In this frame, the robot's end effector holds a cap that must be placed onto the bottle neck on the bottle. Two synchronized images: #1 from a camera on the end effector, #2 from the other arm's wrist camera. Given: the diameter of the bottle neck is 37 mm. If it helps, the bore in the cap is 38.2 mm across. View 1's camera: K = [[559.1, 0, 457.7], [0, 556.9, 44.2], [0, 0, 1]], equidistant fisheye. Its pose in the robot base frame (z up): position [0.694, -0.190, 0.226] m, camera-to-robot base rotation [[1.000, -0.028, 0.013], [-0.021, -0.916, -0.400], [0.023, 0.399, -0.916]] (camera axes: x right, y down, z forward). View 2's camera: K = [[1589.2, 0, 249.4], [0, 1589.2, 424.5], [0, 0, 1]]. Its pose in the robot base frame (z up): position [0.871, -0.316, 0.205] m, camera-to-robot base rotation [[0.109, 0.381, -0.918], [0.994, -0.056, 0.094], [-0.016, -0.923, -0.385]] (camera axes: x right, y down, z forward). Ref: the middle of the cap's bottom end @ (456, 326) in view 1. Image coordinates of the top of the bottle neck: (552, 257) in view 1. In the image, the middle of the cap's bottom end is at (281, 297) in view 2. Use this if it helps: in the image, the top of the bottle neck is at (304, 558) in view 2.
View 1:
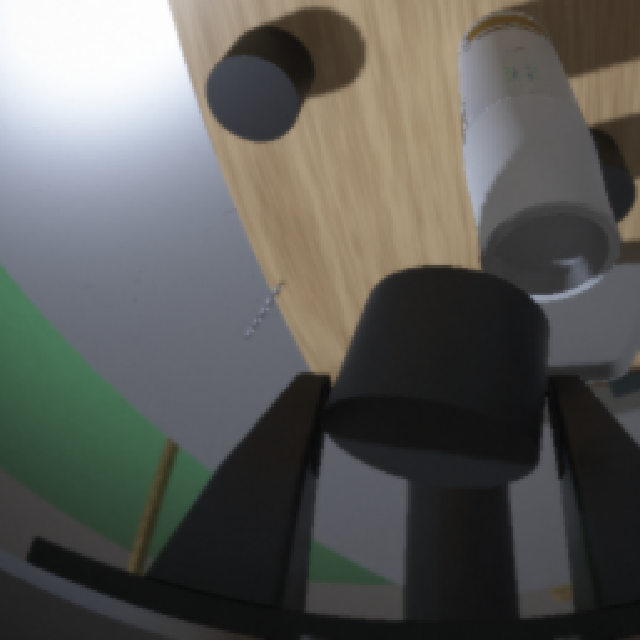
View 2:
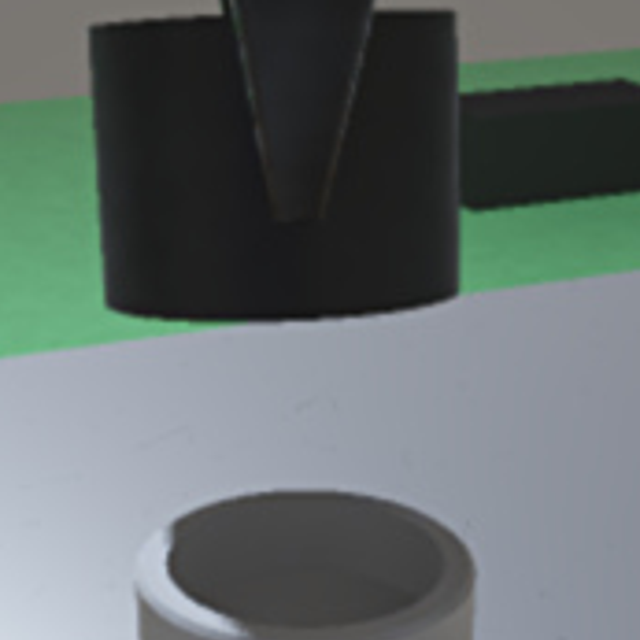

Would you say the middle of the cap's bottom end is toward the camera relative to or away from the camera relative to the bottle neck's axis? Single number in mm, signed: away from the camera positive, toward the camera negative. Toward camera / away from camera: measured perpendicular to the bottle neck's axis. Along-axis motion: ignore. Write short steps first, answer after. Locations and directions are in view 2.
View 2: leading end at (281, 297), bottle neck at (304, 558)
View 1: leading end at (456, 326), bottle neck at (552, 257)
Let g be the gap along the axis, d the offset away from view 2's camera, and s the offset to the right in view 2
s ≈ -2.4 mm
In view 2 it looks 30.6 mm out along the axis: 0.89 g + 0.46 d = 30.6
In view 1 it looks -24.0 mm across the axis (right is positive): -0.94 d + 0.35 s = -24.0
Solving: g = 21.6 mm, d = 24.6 mm
Answer: 24.6

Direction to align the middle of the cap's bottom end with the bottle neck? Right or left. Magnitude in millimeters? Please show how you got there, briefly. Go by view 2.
Leading end at (281, 297), bottle neck at (304, 558)
Gap along the axis ≈ 21.7 mm
Pushed straight on, it lands at (283, 465)
Its miss has a component of 21.0 px left
Scale that way ≈ 8.64 px/mm
Offset = 21.0 / 8.64 = 2.4 mm
Answer: Right, 2.4 mm

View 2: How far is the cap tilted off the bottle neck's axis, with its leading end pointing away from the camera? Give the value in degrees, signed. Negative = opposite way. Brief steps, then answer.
Leading end at (281, 297)
10 mm back along its center line: (278, 211)
If it were straight, that would be at (281, 214)
The difference has a component of 4.1 px away from the camera
At about 2.26 px/mm, that's 4.1 / 2.26 = 1.8 mm
Its rear end leans asin(1.8 / 10) = 10° that way, so its leading end points toward the camera
Answer: -10

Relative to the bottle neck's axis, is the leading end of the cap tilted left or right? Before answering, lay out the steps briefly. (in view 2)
Leading end at (281, 297)
10 mm back along its center line: (278, 211)
If it were straight, that would be at (281, 214)
The difference has a component of 2.5 px left
At about 8.63 px/mm, that's 2.5 / 8.63 = 0.3 mm
Its rear end leans asin(0.3 / 10) = 2° that way, so its leading end points right
Answer: Right
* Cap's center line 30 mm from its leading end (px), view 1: (430, 441)
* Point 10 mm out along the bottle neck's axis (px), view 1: (558, 285)
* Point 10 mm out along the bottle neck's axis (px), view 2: (304, 474)
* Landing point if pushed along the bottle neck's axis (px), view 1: (454, 260)

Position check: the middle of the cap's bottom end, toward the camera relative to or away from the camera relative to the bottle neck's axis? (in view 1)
Toward

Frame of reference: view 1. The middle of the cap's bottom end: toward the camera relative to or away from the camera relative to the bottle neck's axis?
Toward
